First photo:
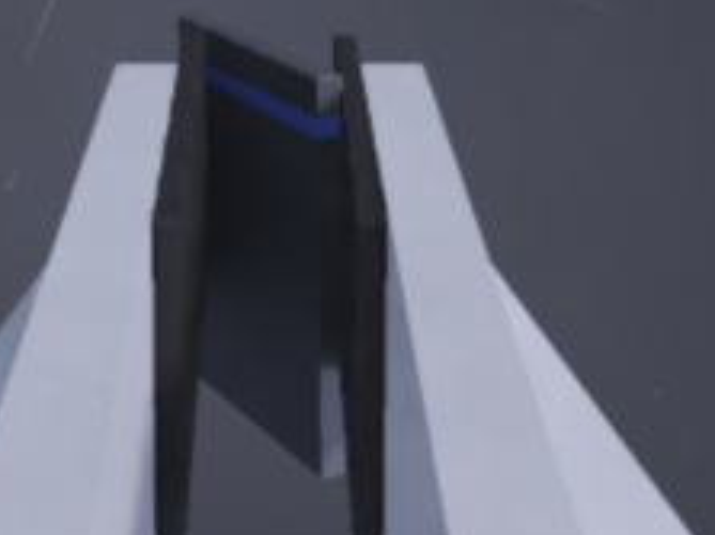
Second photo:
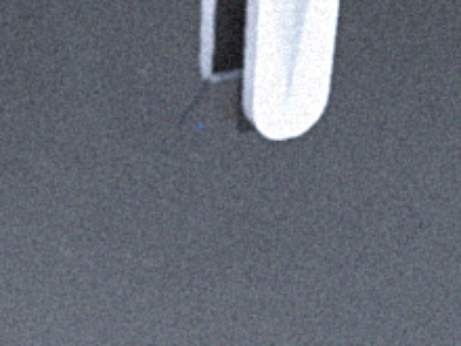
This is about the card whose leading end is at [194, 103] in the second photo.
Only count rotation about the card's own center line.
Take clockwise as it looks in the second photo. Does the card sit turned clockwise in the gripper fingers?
yes
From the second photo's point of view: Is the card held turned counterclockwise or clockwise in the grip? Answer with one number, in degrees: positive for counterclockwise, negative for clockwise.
-28
